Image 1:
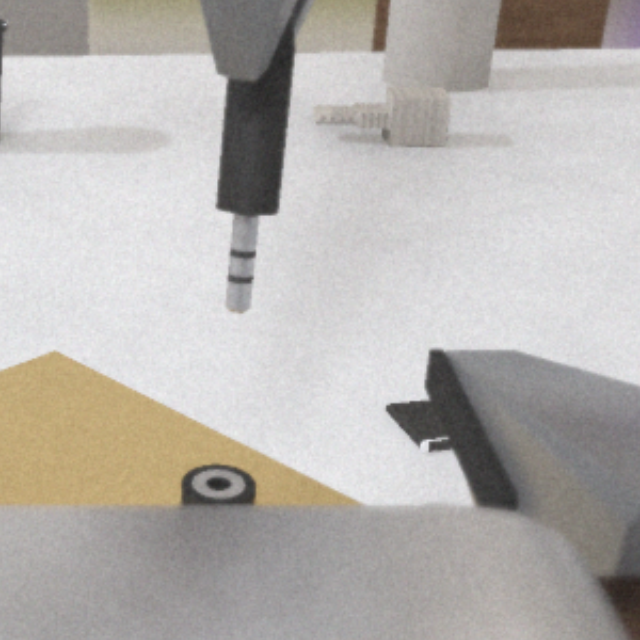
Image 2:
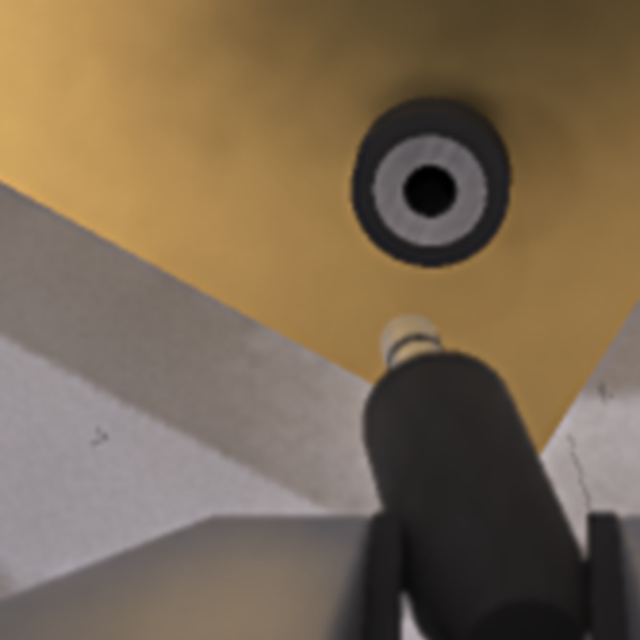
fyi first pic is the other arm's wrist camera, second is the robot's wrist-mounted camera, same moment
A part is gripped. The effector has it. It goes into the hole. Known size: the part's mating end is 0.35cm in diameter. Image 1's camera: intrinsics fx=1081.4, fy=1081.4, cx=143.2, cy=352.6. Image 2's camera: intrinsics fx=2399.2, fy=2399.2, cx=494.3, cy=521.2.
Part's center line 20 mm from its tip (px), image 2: (453, 464)
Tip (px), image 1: (237, 310)
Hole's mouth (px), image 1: (218, 483)
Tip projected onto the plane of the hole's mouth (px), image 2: (429, 212)
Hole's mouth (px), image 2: (430, 191)
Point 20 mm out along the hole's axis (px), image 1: (224, 364)
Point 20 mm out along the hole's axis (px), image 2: (415, 273)
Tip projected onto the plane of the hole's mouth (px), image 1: (228, 485)
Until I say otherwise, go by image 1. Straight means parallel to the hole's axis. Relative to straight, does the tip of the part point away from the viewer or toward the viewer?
toward
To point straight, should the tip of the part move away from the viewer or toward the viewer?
away
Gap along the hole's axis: 28.4 mm
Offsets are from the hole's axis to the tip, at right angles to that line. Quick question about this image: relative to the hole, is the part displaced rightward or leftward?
It's displaced rightward.
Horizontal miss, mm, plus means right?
1.5 mm
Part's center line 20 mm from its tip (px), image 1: (251, 165)
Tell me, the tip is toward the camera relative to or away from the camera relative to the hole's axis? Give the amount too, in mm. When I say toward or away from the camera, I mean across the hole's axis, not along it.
0.3 mm toward
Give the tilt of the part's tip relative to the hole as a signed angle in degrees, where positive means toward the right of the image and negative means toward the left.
-3°
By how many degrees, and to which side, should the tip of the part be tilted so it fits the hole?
3° to the right
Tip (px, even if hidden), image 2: (408, 339)
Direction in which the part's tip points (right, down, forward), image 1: [-0.07, 0.96, 0.28]
